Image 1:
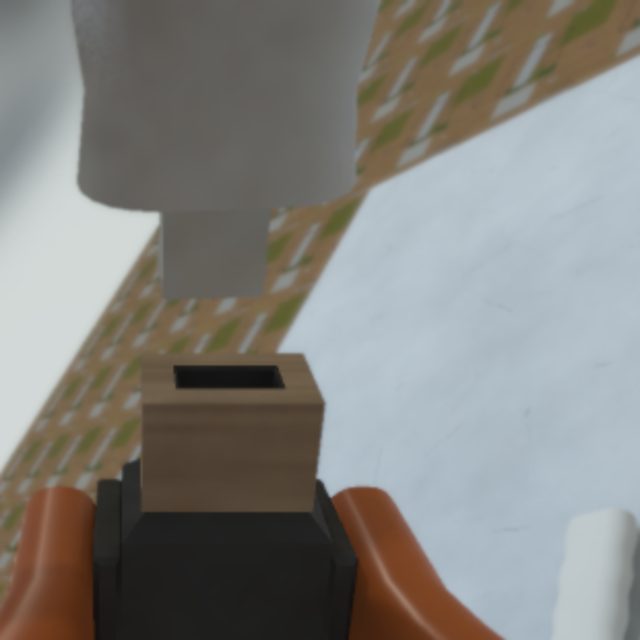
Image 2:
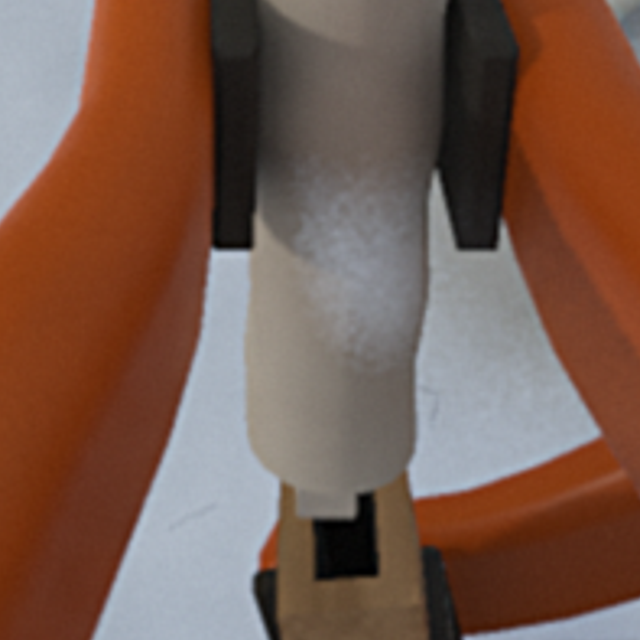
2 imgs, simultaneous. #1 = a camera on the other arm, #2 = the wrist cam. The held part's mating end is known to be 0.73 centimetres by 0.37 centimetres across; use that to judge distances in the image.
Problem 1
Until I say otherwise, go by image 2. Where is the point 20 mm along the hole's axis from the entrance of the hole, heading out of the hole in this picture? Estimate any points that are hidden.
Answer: (304, 302)
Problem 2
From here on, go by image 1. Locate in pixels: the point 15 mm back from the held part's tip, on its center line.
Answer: (220, 69)
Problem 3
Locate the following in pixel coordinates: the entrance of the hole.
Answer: (227, 376)
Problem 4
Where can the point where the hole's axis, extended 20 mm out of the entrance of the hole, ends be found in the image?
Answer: (245, 92)
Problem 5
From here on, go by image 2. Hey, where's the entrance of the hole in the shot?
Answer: (345, 532)
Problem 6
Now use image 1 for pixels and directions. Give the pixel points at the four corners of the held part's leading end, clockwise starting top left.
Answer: (158, 277), (255, 273), (263, 297), (162, 301)
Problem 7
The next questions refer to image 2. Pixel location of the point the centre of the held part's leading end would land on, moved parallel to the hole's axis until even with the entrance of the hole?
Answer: (335, 551)
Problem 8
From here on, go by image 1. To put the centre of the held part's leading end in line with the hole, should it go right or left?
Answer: Right
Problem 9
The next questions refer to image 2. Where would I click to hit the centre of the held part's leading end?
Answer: (322, 477)
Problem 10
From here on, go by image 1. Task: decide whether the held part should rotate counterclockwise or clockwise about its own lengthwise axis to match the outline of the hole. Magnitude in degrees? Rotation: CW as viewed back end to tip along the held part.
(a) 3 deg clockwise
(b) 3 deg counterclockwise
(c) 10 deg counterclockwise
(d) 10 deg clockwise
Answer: a
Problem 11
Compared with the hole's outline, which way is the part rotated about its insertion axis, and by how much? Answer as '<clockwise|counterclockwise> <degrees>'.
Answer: counterclockwise 3
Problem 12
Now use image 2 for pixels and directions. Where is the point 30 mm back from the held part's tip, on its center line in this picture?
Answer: (340, 93)
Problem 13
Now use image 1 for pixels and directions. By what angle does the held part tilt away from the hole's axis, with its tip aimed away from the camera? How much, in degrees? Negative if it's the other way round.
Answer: 10
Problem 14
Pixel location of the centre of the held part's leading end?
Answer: (209, 287)
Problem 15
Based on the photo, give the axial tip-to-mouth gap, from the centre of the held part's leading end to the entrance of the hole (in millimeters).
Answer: 6.8 mm
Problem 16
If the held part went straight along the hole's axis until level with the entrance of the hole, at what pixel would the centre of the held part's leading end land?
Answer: (205, 373)
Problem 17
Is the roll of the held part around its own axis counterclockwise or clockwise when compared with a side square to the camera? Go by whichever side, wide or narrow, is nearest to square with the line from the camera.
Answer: Counterclockwise
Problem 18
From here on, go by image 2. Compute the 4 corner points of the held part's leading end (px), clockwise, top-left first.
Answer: (292, 438), (345, 438), (354, 520), (297, 519)
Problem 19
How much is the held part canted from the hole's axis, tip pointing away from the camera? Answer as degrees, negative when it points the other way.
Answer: 2
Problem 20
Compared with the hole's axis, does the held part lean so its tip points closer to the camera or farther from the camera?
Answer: Farther
